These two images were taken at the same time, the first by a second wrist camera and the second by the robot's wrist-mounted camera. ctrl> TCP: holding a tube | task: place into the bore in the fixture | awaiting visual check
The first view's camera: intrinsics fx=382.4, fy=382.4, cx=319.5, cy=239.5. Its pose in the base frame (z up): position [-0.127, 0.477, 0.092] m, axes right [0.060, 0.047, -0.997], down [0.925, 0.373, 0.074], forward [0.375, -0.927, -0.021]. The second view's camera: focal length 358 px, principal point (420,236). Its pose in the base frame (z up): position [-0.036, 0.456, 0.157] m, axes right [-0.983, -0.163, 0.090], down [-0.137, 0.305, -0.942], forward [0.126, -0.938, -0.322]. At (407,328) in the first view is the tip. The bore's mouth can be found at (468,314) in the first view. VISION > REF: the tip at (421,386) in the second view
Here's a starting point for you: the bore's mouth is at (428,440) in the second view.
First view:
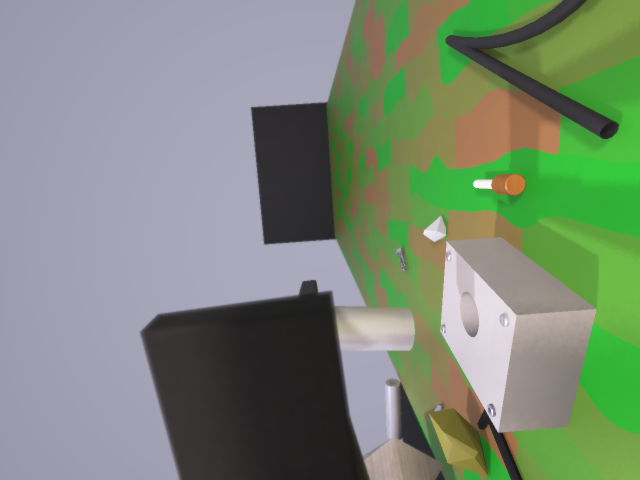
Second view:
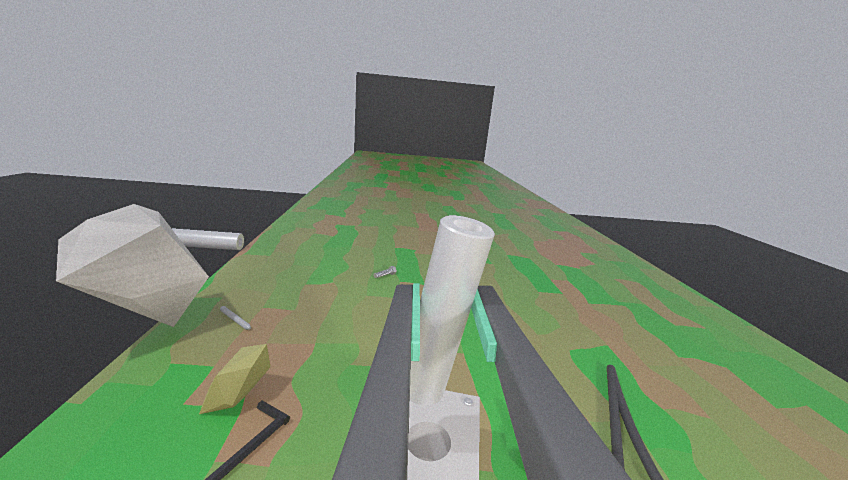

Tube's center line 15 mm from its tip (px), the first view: (373,328)
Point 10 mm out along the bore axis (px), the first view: (446,315)
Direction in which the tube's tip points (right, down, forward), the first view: [0.99, 0.04, 0.10]
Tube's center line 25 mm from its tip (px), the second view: (436,336)
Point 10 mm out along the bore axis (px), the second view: (430,422)
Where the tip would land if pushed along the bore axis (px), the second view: (416,436)
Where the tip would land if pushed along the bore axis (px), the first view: (467,324)

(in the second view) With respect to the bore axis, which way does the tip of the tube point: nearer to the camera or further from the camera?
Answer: Further

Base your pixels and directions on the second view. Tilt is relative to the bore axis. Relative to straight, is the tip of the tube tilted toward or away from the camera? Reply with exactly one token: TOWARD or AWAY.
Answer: AWAY

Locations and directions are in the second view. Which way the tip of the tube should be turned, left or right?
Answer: It should be turned to the right.

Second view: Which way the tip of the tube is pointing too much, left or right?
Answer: It points too much to the left.

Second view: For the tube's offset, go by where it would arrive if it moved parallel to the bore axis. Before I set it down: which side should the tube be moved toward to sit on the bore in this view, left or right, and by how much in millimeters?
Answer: Right, 5.3 millimeters

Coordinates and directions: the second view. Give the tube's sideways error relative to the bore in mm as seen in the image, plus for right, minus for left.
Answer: -5.3 mm

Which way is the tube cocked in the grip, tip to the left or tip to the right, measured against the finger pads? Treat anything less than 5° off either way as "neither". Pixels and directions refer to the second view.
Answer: Left

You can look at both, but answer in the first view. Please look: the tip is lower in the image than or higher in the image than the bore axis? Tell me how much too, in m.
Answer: Lower, 0.0041 m

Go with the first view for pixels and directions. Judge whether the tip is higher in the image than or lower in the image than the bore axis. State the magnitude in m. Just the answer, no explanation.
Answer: Lower, 0.0041 m

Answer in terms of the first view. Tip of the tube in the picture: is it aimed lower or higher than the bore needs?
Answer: lower

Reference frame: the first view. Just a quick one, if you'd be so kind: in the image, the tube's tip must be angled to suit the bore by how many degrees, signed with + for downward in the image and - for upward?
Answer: -5.1°

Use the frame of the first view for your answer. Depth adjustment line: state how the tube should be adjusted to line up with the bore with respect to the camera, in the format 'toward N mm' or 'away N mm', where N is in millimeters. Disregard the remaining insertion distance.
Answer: toward 3.5 mm

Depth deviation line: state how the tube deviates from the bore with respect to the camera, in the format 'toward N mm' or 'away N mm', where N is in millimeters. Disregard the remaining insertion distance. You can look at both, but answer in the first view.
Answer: away 3.5 mm
